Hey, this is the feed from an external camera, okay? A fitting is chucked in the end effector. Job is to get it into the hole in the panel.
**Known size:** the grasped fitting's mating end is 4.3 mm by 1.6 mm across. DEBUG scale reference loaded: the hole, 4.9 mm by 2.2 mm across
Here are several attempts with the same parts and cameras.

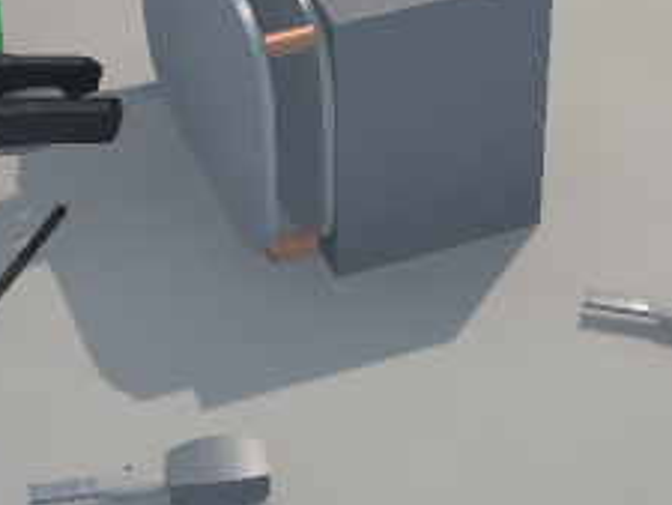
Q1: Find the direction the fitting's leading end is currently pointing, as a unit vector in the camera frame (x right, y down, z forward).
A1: [0.95, -0.20, 0.24]

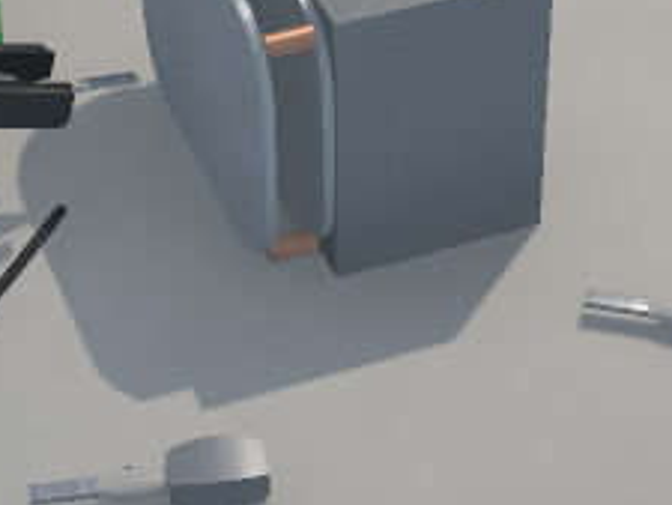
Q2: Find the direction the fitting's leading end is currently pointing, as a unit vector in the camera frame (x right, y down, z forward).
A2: [0.95, -0.10, 0.31]

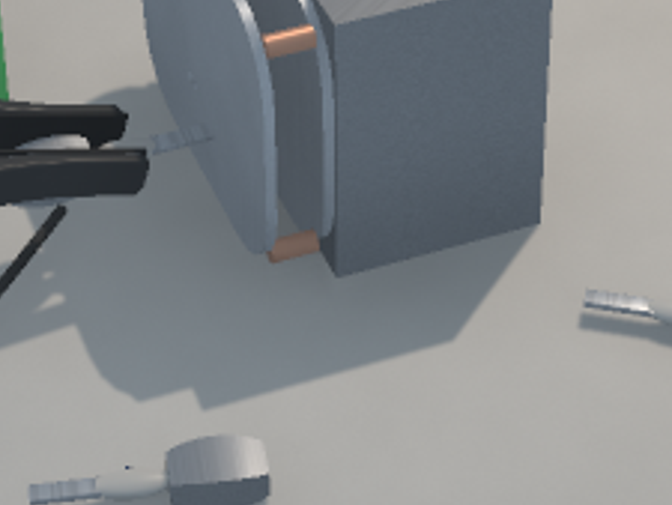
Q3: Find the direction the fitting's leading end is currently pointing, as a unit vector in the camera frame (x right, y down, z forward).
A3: [0.95, -0.20, 0.24]

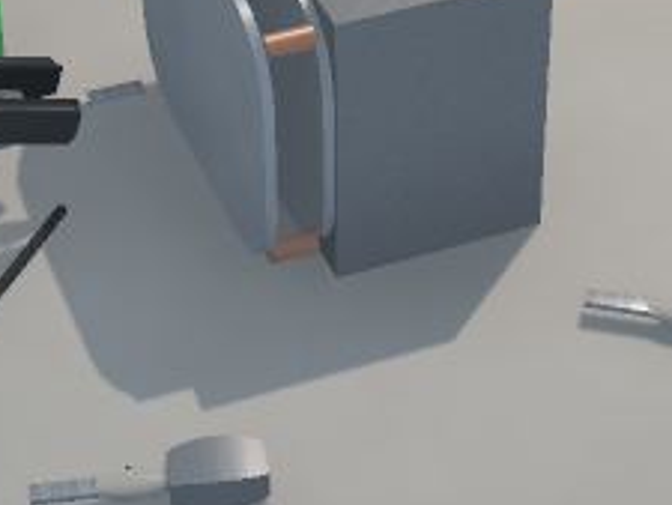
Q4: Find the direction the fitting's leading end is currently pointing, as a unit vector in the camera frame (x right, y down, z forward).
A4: [0.95, -0.18, 0.26]
